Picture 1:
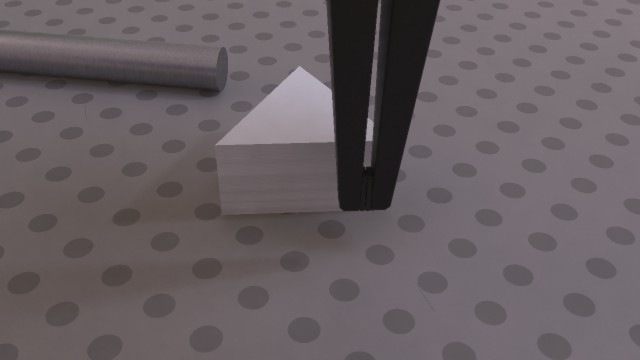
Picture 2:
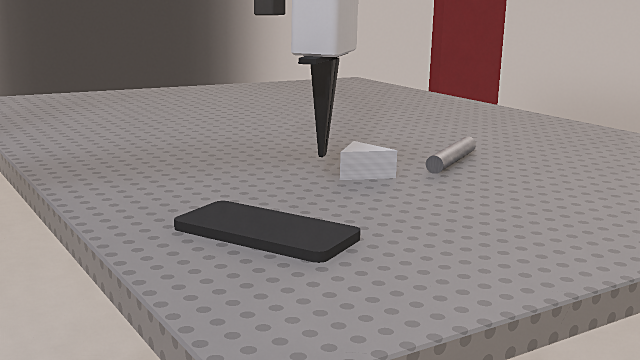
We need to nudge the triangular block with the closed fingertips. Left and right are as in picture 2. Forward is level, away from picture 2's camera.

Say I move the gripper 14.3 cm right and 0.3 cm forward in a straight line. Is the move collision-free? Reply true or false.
false
